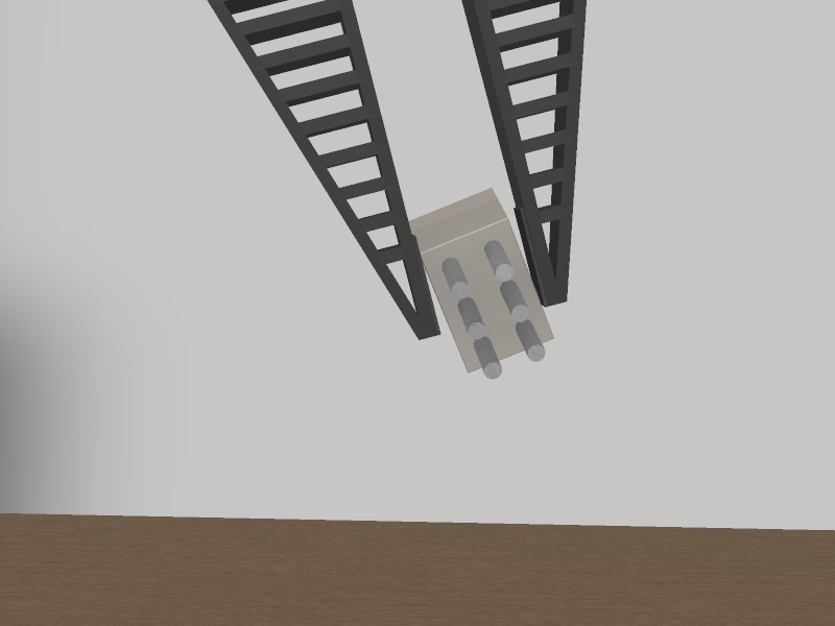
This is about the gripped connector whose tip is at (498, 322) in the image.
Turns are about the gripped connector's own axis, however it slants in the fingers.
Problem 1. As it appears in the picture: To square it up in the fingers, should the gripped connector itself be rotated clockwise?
Yes

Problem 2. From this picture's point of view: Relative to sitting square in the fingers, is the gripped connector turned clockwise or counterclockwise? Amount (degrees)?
Counterclockwise, 8.0°
